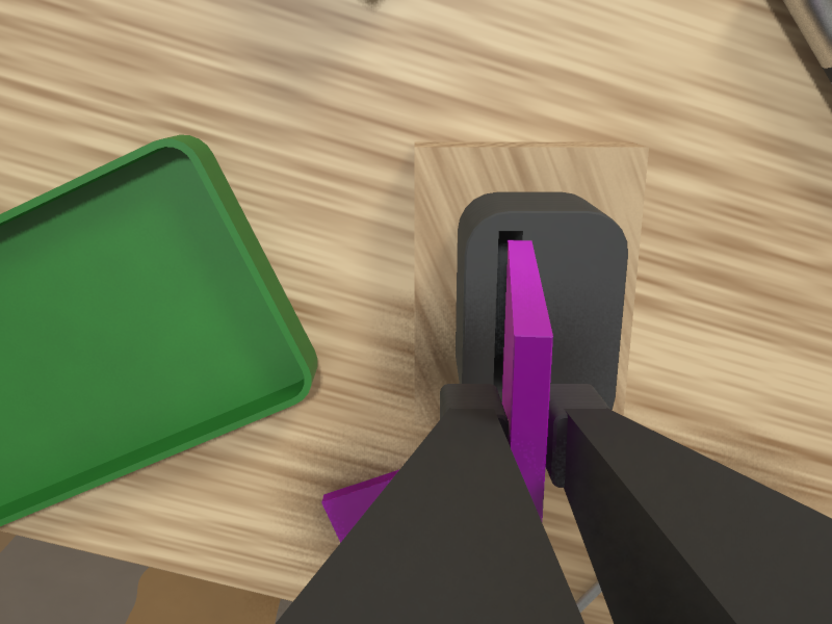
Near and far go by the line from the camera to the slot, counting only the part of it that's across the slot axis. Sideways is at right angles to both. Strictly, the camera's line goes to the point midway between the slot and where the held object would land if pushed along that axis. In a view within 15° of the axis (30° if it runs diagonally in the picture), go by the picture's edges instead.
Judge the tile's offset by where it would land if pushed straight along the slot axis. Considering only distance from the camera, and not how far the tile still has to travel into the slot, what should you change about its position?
Move it farther from the camera

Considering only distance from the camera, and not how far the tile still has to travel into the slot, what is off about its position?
It is too close to the camera

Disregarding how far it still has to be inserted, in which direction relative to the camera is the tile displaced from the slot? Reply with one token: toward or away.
toward

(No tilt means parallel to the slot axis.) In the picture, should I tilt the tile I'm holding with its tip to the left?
Yes

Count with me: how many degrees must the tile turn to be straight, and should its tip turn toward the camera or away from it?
3 degrees, toward the camera.

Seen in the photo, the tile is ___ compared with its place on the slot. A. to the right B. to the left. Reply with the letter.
A
